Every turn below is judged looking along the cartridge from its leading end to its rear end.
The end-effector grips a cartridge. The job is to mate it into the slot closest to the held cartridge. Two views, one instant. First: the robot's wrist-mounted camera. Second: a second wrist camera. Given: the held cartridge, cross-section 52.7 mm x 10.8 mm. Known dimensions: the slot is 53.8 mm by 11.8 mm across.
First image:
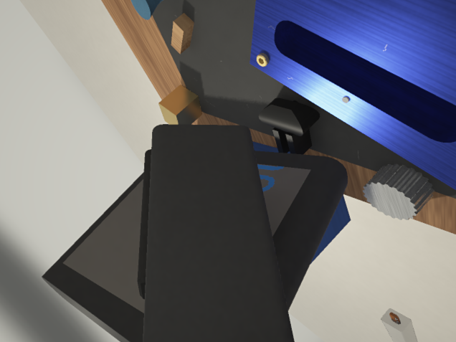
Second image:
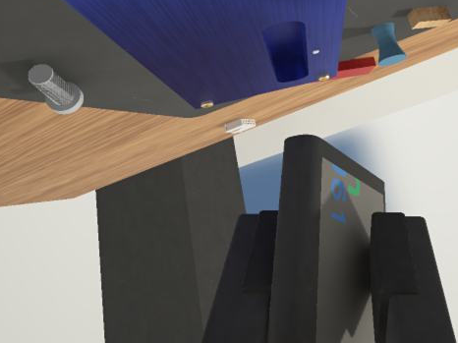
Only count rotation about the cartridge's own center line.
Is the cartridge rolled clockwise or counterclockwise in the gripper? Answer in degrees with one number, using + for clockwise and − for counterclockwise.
+28.2
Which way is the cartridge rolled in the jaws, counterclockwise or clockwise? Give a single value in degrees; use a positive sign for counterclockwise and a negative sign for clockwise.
-28.2
